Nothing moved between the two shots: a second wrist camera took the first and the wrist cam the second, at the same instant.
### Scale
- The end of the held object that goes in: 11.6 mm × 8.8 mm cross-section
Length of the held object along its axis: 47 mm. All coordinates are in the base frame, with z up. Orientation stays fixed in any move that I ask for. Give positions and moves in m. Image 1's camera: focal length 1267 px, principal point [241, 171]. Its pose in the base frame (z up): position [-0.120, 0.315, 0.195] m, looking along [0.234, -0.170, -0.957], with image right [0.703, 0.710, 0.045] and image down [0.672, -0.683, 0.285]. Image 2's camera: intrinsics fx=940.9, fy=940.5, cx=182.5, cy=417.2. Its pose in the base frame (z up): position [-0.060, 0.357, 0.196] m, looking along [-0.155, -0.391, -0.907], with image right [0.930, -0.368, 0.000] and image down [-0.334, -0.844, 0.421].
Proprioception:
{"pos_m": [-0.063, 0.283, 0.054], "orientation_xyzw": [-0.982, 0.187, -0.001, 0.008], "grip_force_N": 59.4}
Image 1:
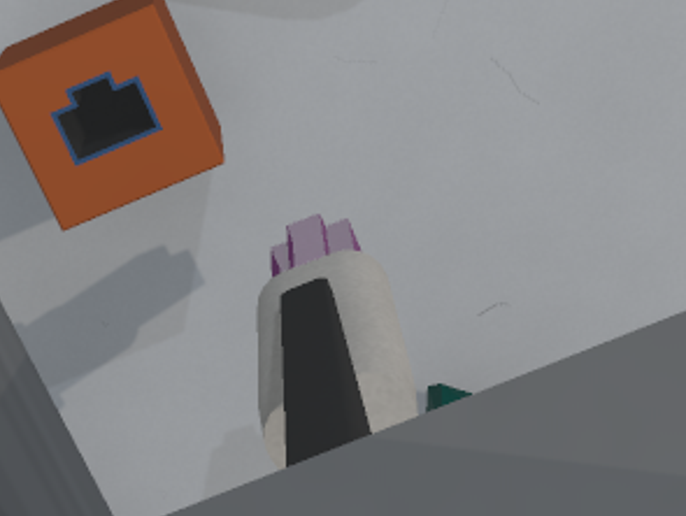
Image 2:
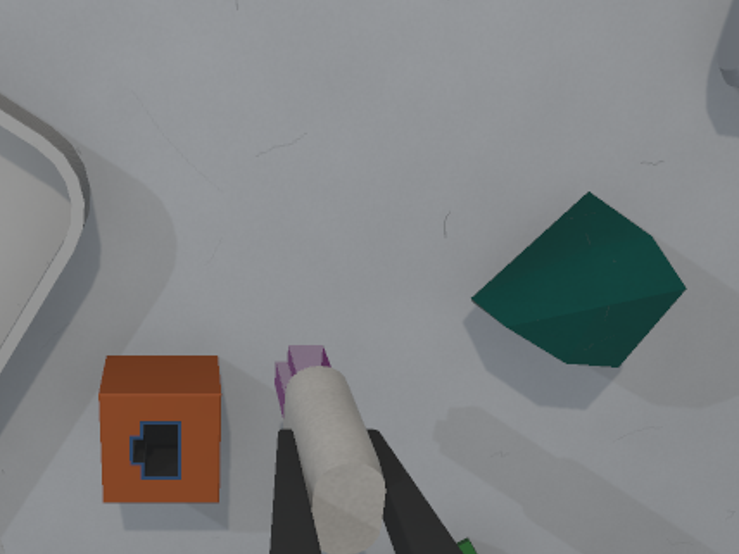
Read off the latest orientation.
[-0.982, 0.187, -0.001, 0.008]
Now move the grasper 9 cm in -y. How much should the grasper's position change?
[0.000, -0.090, 0.000]
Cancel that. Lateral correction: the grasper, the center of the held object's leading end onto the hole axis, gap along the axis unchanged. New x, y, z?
[-0.096, 0.275, 0.054]
